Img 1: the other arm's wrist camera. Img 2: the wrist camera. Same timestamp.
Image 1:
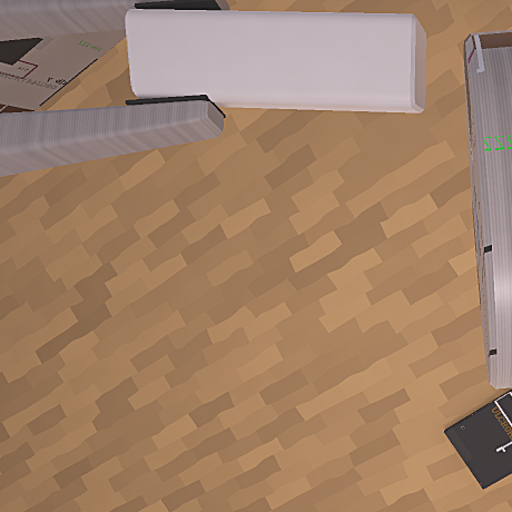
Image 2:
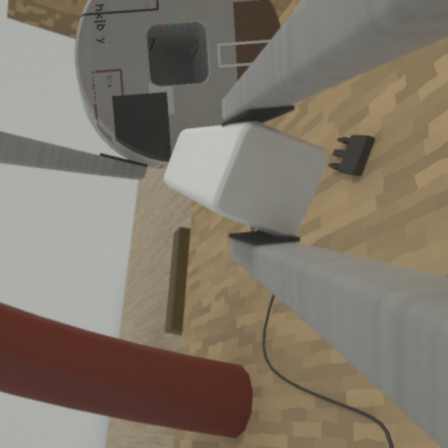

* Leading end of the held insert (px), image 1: [420, 67]
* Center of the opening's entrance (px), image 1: [476, 219]
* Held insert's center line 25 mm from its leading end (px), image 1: [311, 64]
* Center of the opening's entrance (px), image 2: [178, 53]
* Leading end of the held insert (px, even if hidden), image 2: [198, 165]
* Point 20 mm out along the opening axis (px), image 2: [189, 32]
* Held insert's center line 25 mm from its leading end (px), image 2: [219, 170]
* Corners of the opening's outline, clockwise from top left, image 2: [146, 25], [205, 20], [209, 82], [151, 86]
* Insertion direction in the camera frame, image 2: [-0.04, -0.10, 0.99]
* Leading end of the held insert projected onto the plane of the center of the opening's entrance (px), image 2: [192, 167]
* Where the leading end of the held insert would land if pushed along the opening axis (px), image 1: [463, 63]

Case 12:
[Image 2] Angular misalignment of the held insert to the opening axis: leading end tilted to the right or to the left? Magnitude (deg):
2° left

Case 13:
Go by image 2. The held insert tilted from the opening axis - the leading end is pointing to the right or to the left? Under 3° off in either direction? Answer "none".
none

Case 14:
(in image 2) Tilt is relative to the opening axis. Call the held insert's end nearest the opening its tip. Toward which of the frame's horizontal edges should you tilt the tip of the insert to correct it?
Toward the bottom edge

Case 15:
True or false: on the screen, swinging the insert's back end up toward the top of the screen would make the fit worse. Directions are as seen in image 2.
False

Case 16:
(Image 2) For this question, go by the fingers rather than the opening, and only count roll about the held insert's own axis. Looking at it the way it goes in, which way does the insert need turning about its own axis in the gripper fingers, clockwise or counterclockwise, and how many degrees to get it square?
25° counterclockwise

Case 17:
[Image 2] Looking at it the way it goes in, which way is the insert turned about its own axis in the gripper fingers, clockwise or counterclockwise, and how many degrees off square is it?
25° clockwise

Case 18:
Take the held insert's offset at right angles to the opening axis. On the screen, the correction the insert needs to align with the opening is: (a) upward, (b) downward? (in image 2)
(a) upward

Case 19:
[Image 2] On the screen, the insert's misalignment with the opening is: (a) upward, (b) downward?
(b) downward

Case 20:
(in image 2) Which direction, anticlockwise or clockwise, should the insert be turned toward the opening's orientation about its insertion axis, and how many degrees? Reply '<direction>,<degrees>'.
anticlockwise,24

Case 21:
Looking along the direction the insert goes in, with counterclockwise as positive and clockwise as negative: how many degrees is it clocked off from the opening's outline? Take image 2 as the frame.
-24°
